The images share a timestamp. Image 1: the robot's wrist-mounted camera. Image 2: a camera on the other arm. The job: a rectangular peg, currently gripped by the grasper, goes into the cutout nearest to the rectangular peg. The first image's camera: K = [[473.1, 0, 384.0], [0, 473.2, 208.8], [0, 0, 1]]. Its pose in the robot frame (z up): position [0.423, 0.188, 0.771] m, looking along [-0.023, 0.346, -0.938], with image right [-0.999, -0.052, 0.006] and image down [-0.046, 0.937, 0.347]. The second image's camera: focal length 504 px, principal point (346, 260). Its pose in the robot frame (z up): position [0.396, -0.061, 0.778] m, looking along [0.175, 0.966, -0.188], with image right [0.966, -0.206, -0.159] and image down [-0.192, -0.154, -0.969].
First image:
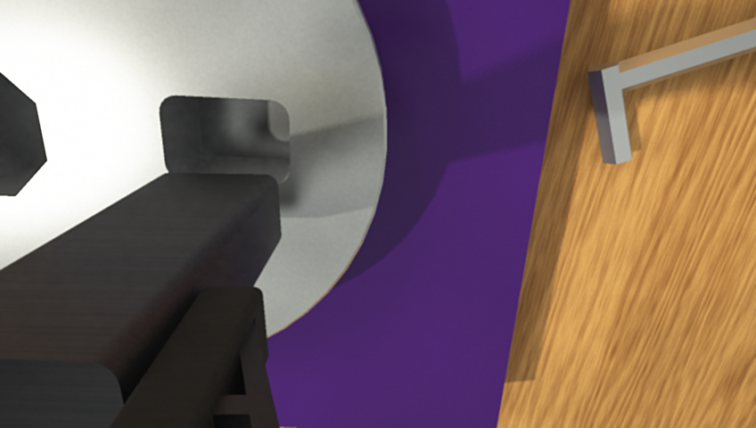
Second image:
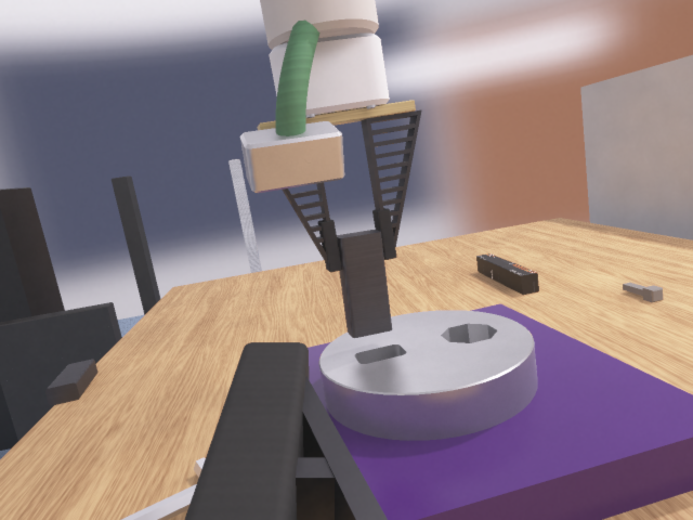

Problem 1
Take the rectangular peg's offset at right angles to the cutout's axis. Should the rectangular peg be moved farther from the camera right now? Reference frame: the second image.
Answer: No
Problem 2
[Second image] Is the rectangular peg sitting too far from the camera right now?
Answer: Yes
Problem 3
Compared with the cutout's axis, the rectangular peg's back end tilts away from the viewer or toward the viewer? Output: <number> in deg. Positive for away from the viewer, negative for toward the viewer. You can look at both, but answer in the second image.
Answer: 0
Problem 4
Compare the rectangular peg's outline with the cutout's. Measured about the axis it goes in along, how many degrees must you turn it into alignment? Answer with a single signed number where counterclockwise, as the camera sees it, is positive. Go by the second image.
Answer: -2 degrees
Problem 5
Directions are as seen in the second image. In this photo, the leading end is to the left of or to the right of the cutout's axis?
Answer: left
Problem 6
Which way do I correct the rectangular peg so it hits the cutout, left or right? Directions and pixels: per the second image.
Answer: right
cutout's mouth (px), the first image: (226, 141)
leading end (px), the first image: (221, 209)
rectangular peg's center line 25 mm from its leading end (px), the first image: (167, 262)
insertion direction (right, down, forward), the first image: [-0.01, -0.35, 0.94]
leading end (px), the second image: (369, 330)
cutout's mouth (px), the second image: (380, 353)
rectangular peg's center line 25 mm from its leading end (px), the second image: (364, 291)
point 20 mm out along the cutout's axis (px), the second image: (375, 321)
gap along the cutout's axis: 11 mm
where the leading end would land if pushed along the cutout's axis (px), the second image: (372, 347)
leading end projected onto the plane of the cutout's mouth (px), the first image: (235, 193)
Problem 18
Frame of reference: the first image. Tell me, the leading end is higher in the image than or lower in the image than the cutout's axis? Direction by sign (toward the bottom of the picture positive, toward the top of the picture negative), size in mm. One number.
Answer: +12
